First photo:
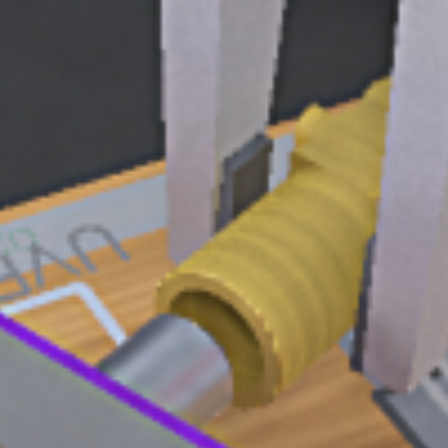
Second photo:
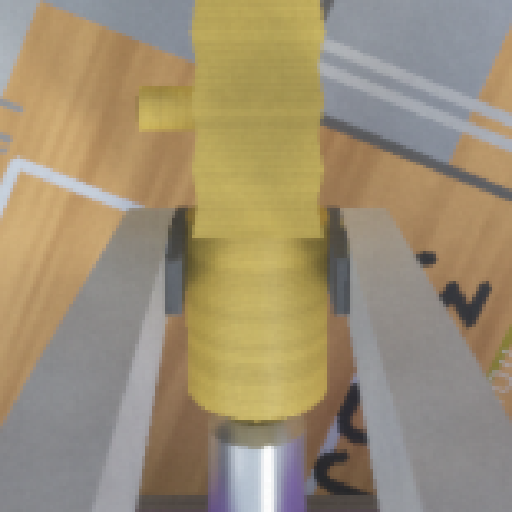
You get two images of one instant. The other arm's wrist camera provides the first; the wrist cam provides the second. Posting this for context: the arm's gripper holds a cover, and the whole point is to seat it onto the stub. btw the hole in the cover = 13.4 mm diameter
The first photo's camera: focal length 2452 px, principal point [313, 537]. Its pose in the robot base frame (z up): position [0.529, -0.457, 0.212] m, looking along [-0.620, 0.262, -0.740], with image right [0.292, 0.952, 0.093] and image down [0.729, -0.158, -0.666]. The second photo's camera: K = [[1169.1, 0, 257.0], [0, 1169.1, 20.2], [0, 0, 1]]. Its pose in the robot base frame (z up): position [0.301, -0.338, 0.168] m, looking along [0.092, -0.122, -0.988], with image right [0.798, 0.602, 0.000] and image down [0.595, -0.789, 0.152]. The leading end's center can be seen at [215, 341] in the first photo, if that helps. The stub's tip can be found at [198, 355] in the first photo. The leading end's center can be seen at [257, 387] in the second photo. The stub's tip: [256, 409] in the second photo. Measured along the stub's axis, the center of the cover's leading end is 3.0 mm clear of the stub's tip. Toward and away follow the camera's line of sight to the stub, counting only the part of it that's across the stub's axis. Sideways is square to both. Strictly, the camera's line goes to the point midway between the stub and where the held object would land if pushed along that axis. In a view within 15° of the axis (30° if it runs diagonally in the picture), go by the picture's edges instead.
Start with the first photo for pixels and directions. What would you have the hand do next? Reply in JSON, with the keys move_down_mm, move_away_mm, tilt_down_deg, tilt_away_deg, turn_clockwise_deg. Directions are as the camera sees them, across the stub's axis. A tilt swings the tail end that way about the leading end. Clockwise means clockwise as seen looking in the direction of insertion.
{"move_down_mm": -0.1, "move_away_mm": 0.0, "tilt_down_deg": 0, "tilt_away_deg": 0, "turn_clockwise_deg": 0}
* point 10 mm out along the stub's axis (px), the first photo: [253, 308]
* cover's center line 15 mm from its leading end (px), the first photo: [296, 272]
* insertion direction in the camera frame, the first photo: [-0.58, 0.57, -0.58]
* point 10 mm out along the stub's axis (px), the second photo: [256, 336]
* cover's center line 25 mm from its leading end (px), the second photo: [257, 200]
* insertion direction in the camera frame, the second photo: [0.00, 0.99, 0.15]
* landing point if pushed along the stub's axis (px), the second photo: [257, 409]
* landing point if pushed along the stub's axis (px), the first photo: [199, 355]
